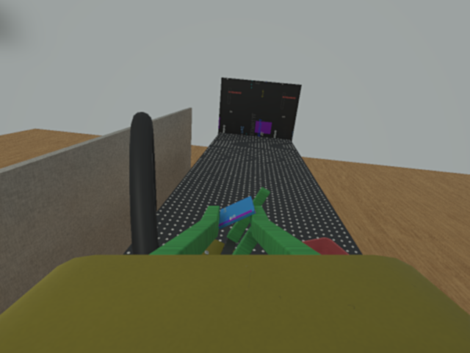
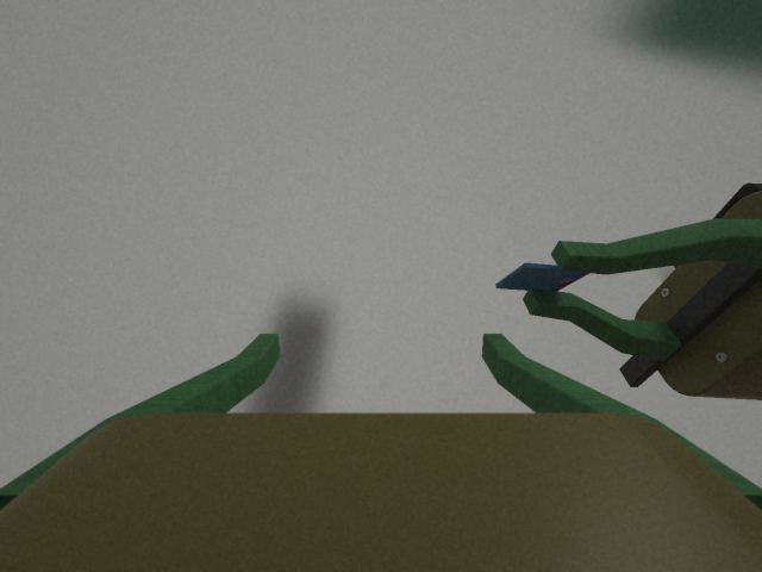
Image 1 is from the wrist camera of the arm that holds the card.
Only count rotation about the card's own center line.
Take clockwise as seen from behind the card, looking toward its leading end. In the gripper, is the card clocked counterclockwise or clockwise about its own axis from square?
counterclockwise

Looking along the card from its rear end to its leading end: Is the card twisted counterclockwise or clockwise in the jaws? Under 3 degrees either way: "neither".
counterclockwise

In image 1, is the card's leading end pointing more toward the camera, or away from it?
away

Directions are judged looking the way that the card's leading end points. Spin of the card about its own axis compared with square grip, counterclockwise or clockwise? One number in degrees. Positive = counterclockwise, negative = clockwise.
25

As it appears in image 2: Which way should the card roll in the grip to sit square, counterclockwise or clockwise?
counterclockwise
